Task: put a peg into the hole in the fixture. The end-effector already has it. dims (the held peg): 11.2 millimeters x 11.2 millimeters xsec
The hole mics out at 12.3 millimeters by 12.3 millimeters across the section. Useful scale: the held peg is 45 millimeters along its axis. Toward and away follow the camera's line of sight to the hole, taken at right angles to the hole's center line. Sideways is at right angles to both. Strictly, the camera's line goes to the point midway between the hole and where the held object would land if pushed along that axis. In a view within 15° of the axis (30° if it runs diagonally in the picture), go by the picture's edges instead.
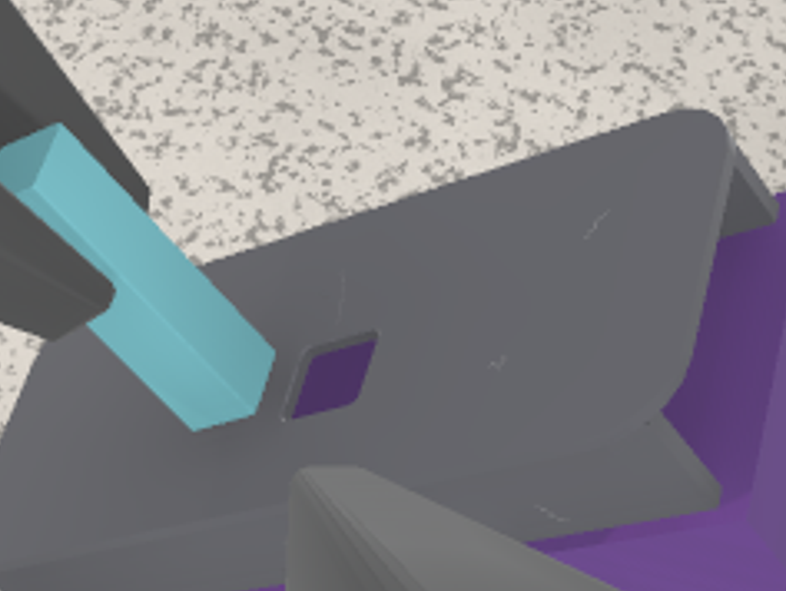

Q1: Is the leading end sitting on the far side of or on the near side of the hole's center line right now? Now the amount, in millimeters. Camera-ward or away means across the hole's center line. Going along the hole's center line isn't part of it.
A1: 11.5 mm to the far side
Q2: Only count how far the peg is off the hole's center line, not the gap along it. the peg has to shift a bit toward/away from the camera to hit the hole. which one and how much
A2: toward, 11.5 mm
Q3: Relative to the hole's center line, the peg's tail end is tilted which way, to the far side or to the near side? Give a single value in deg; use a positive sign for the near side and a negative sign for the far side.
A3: 0
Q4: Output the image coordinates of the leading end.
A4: (233, 390)
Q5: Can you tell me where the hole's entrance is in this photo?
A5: (328, 374)
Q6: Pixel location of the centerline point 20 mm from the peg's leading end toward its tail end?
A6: (141, 295)
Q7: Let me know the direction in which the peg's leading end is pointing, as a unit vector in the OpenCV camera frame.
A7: [0.64, 0.57, 0.51]
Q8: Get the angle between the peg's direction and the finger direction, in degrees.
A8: 12
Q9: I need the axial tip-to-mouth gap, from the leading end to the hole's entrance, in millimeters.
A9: 1.0
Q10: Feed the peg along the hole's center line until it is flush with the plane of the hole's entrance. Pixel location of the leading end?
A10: (238, 395)
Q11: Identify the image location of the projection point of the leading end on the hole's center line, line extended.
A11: (324, 369)
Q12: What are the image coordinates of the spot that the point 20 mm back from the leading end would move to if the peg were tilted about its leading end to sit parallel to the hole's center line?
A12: (140, 296)
